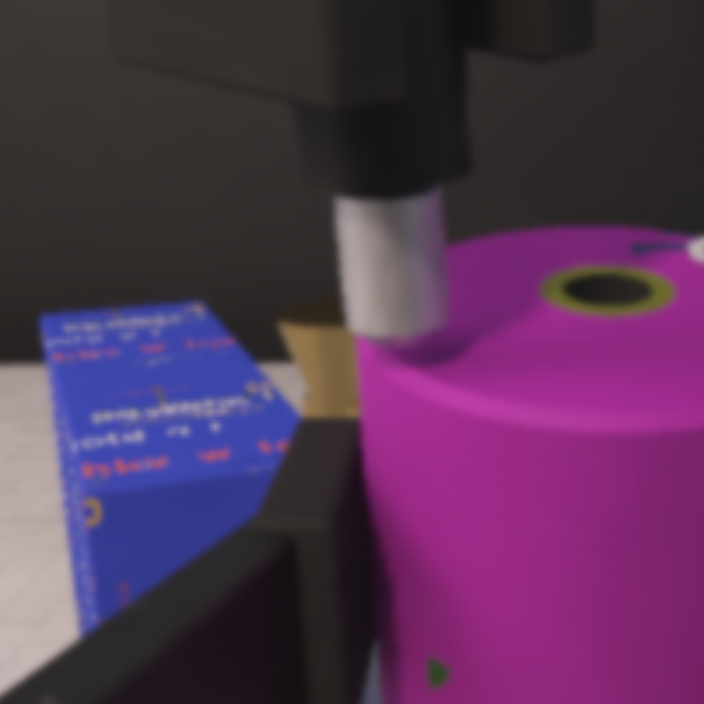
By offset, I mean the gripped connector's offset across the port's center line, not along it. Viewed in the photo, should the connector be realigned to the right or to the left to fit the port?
Right
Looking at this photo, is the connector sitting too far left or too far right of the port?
It's sitting too far left.
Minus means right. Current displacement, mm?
19.4 mm
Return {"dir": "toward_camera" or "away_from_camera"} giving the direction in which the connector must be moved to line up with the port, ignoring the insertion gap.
{"dir": "away_from_camera"}
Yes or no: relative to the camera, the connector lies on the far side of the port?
No
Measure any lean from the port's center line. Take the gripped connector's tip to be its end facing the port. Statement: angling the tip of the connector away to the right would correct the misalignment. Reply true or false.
false
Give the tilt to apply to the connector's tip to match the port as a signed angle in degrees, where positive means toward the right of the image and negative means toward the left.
-2°
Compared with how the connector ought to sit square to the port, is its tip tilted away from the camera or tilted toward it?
Toward it
